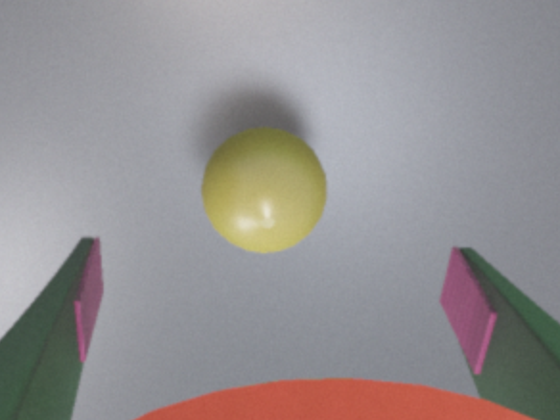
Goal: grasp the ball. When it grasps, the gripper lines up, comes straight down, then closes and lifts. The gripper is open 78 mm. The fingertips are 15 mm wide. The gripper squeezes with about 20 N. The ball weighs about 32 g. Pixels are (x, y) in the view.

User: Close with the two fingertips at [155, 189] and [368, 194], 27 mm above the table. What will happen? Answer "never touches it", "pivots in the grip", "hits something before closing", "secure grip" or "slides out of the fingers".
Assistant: secure grip
